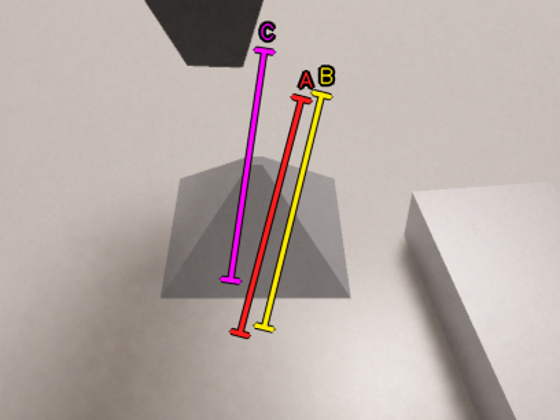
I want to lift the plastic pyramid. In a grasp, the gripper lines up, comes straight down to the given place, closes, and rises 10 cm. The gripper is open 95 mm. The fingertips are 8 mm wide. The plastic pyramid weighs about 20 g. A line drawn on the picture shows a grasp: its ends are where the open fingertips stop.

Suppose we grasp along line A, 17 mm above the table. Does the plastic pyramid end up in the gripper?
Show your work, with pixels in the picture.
Open fingertips: (239, 333) and (301, 99)
Way in: clear.
The fingers overlap it by 9 mm from their tips.
They meet a corner or a slope.
That's too steep for friction to hold.
Answer: No
